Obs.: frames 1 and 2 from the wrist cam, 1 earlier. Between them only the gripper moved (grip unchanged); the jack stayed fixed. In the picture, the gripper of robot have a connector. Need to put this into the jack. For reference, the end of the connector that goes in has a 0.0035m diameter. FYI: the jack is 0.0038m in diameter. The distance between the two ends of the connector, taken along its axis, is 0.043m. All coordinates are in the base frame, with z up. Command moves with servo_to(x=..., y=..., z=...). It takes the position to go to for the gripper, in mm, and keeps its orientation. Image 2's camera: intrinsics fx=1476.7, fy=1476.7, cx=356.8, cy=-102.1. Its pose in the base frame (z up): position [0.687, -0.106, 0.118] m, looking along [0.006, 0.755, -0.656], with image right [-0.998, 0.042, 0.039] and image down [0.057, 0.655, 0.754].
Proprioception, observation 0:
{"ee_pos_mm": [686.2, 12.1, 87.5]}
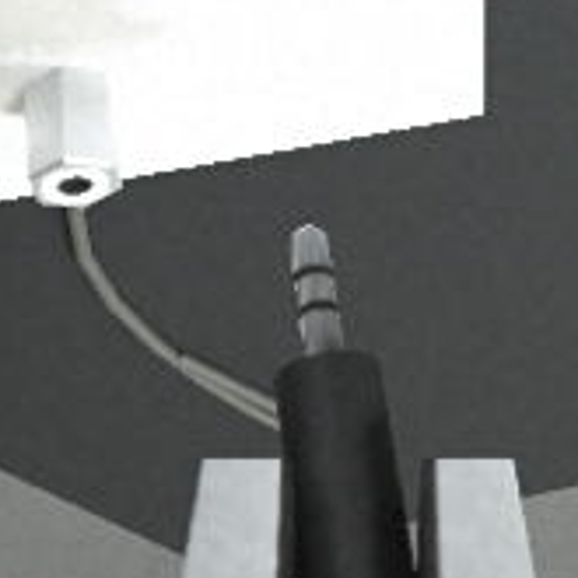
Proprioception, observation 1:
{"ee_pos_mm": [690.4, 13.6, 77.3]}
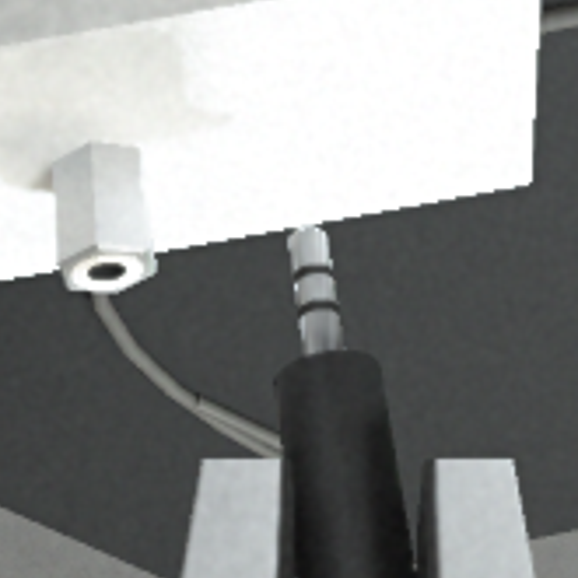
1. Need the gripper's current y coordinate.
13.6 mm
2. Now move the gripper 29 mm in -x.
servo_to(x=661.4, y=13.6, z=77.3)
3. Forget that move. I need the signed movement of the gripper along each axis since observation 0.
[4.2, 1.5, -10.2]
